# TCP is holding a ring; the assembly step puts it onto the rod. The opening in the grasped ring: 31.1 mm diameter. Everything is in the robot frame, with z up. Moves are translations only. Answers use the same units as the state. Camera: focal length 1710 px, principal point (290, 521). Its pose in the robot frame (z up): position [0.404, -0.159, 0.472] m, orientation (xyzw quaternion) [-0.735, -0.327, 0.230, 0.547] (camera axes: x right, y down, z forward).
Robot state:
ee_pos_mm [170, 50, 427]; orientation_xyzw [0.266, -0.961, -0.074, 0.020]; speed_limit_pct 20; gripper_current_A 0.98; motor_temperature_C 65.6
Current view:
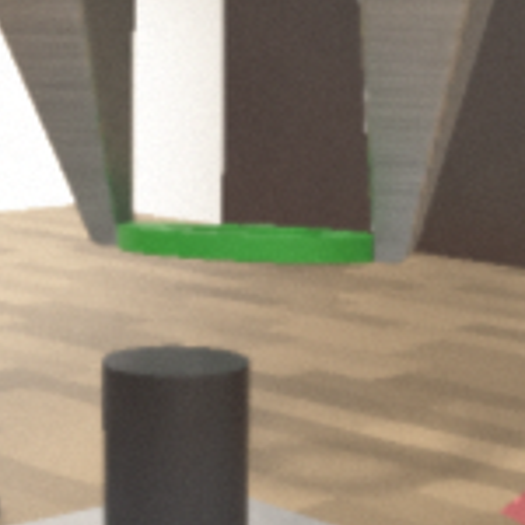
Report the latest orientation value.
[0.266, -0.961, -0.074, 0.020]
